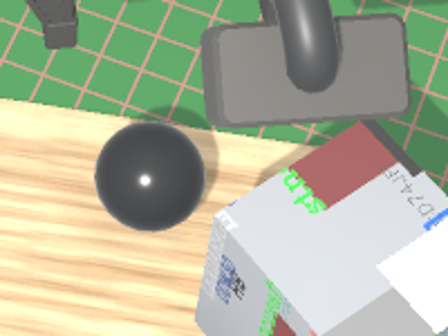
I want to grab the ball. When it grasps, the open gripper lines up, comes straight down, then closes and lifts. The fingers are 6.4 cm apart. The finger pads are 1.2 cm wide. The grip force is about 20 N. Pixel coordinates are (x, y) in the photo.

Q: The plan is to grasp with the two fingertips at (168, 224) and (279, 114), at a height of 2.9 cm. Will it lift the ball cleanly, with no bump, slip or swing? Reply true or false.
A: false
